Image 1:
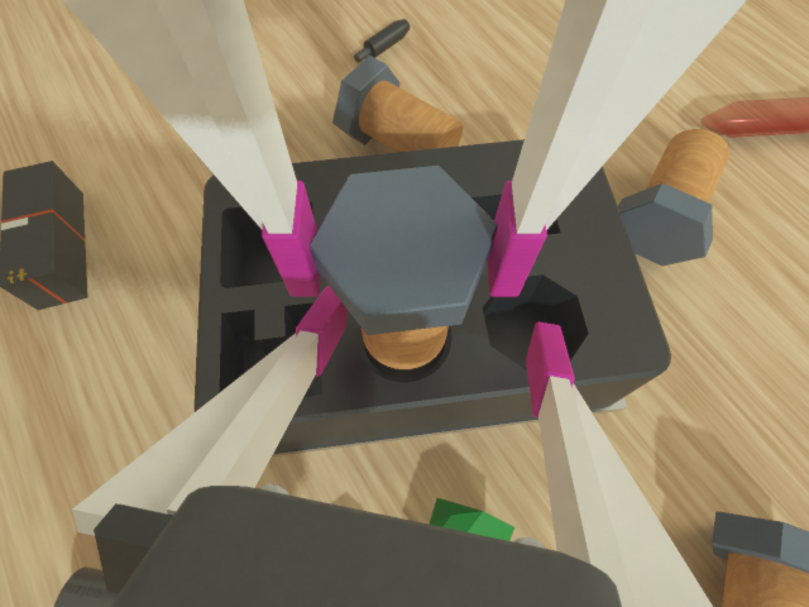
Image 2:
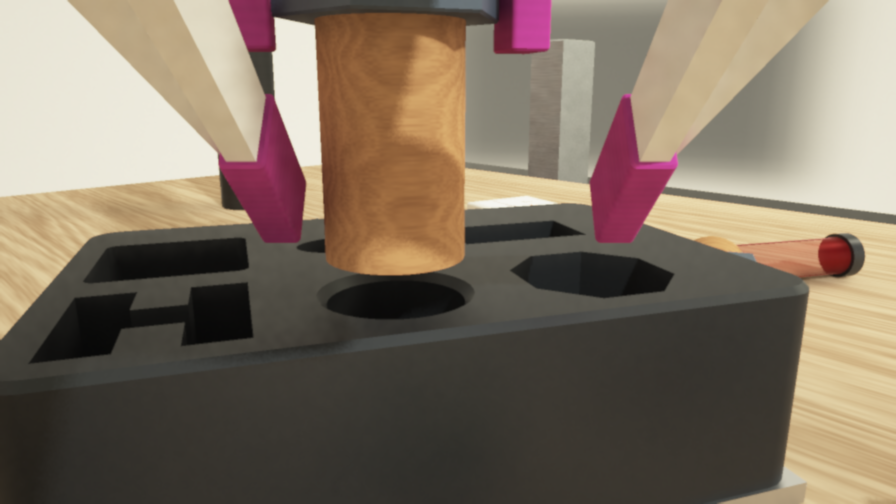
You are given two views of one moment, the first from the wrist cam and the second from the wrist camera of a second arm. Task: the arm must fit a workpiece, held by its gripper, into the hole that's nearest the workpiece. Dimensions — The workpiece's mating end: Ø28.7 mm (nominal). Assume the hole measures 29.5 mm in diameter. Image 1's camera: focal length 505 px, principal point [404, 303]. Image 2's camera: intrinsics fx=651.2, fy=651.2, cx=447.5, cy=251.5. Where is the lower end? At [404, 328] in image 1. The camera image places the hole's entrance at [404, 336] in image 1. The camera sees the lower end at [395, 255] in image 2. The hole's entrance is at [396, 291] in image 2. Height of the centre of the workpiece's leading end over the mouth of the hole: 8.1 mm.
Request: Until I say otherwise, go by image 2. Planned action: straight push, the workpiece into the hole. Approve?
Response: Yes. It's lined up and straight, so guide it straight in.
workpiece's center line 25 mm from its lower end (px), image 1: [404, 296]
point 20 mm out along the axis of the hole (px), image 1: [404, 313]
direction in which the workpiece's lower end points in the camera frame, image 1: [0.00, 0.42, 0.91]
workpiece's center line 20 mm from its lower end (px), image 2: [393, 159]
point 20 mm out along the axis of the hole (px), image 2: [394, 199]
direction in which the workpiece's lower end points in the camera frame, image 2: [0.00, 0.97, 0.25]
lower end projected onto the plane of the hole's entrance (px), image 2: [396, 292]
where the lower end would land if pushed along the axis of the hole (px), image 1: [404, 336]
